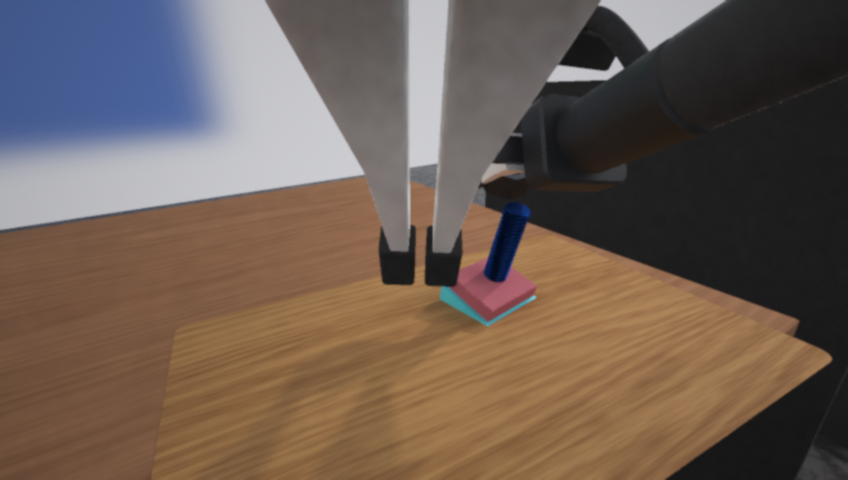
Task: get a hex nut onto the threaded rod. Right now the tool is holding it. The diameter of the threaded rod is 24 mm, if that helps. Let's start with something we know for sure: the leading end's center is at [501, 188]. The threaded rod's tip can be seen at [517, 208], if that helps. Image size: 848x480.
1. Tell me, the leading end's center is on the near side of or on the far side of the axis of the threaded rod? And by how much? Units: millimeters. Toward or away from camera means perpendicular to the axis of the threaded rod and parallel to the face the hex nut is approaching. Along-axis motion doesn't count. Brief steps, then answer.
Leading end at [501, 188], threaded rod at [517, 208]
Gap along the axis ≈ 1.1 mm
Pushed straight on, it lands at [501, 189]
Its miss has a component of 13.5 px to the far side
Scale that way ≈ 0.48 px/mm
Offset = 13.5 / 0.48 = 28.1 mm
So: far side, 28.1 mm

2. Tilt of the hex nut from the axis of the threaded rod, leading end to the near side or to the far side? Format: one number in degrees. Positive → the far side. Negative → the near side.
0

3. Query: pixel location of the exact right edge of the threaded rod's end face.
[530, 211]

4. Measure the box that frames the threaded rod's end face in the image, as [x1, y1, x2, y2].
[505, 201, 530, 215]

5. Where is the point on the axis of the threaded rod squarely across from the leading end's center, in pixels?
[518, 207]
